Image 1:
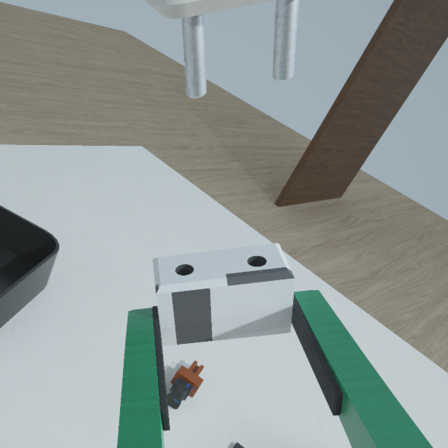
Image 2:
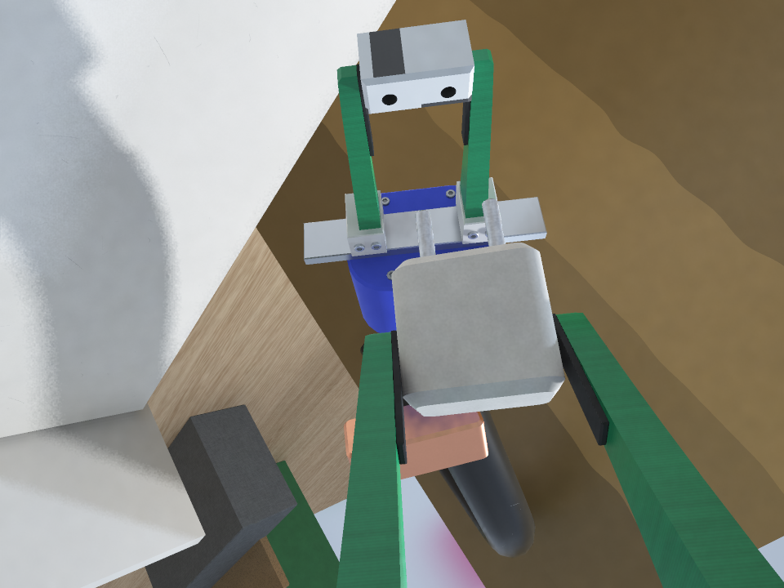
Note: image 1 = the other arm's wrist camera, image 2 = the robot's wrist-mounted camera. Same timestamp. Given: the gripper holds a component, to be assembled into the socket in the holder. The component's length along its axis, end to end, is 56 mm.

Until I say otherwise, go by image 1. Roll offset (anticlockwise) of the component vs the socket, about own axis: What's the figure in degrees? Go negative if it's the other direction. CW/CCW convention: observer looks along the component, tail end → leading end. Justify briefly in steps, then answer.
Across its leading end, its midline runs from [187, 97] to [292, 77]
Matched to the socket, that would run from [186, 95] to [294, 78]
So it's rolled about 6° anticlockwise
Answer: 6
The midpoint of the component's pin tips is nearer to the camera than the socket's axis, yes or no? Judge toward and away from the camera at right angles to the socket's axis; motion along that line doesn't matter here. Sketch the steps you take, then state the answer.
Image 1: leading end at [239, 87], socket at [220, 265]
Image 2: leading end at [455, 207], socket at [418, 96]
Let g be the gap along the axis, d the offset away from image 1's camera, and s the offset to the right in image 1
s ≈ 5.1 mm
In image 1 it looks 38.5 mm out along the axis: 0.8 g + 0.6 d - 0.01 s = 38.5
In image 2 it looks 31.0 mm out along the axis: 0.74 g - 0.65 d + 0.16 s = 31.0
Solving: g = 44.8 mm, d = 4.5 mm
Answer: No
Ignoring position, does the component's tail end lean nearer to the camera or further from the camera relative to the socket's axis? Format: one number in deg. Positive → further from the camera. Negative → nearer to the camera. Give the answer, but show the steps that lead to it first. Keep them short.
If it were straight, the component would be seen about 72° from end-on
It's seen about 70° from end-on
Its tail end leans 72 - 70 = 2° nearer to the camera, so its leading end points further from the camera
Answer: -2
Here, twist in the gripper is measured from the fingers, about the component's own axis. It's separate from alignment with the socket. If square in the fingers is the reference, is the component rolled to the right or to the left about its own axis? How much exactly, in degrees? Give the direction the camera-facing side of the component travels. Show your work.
Across its leading end, its midline runs from [187, 97] to [292, 77]
Square in the fingers, that would run from [186, 95] to [294, 78]
So it's rolled about 6° to the right
Answer: Right, 6 deg
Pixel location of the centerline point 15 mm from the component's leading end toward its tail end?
[239, 11]
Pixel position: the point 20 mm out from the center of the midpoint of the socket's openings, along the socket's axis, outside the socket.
[218, 199]
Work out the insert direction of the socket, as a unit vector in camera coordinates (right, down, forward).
[0.15, 0.79, 0.60]
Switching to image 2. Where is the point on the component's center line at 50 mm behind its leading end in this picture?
[481, 381]
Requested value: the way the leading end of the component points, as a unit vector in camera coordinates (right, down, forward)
[-0.08, -0.93, 0.35]
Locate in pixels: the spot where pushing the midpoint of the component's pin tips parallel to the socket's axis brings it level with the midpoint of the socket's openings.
[437, 85]
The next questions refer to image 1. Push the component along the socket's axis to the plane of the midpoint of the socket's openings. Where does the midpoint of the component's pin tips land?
[239, 254]
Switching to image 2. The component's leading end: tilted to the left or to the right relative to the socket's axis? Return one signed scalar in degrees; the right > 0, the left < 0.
0
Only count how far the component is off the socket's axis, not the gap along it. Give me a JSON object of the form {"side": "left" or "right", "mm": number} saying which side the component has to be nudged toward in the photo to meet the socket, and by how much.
{"side": "left", "mm": 6.1}
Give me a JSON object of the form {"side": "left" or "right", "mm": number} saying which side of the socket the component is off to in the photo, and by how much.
{"side": "right", "mm": 6.1}
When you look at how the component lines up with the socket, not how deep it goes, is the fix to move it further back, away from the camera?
Yes
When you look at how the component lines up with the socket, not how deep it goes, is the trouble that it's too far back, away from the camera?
No
